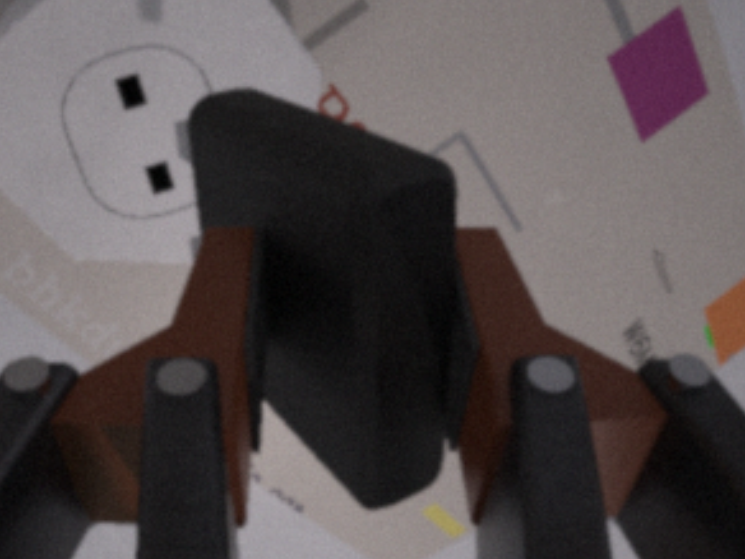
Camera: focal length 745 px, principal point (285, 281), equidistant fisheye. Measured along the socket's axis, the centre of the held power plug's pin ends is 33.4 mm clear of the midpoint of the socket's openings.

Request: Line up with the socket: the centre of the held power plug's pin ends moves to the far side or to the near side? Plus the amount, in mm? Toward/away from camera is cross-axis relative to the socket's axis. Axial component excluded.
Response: far side, 2.2 mm
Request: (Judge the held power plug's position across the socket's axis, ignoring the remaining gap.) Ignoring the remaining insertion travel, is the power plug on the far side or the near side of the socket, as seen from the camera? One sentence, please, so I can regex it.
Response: It is on the near side.
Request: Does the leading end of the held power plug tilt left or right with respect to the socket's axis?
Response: left
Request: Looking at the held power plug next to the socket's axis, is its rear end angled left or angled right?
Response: right
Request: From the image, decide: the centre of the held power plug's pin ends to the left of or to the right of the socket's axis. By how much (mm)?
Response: right, 7.8 mm
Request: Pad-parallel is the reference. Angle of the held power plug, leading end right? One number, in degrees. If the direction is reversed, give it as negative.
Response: -30
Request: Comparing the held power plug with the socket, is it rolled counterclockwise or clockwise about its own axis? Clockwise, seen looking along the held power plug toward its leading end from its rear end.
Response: clockwise
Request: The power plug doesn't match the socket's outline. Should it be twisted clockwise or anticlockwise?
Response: anticlockwise
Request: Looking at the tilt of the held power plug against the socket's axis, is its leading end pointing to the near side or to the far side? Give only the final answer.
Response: far side
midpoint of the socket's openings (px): (145, 136)
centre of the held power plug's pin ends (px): (193, 195)
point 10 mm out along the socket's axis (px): (147, 155)
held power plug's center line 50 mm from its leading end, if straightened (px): (232, 387)
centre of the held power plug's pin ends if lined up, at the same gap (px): (152, 212)
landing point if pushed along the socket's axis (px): (179, 121)
